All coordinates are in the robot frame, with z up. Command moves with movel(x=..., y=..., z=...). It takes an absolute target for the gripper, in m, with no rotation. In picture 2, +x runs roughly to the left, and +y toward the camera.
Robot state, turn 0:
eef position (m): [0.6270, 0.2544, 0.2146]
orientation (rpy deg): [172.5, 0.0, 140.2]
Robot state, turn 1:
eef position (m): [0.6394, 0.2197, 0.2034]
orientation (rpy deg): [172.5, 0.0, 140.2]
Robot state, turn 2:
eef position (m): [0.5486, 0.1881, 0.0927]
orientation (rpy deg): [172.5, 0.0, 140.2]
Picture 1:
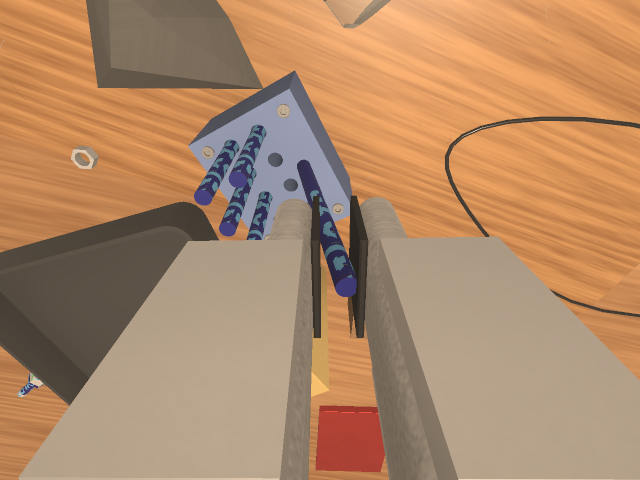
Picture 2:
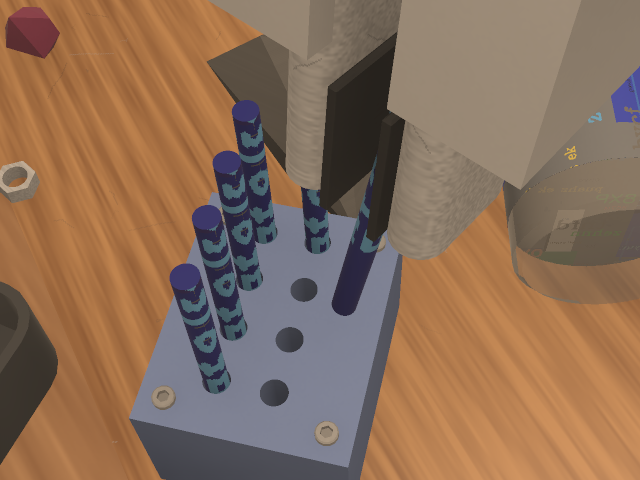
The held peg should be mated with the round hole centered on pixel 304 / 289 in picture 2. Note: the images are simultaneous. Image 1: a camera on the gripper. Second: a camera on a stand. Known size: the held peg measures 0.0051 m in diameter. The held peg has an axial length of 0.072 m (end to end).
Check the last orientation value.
[172.5, 0.0, 140.2]

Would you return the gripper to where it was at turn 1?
movel(x=0.6394, y=0.2197, z=0.2034)
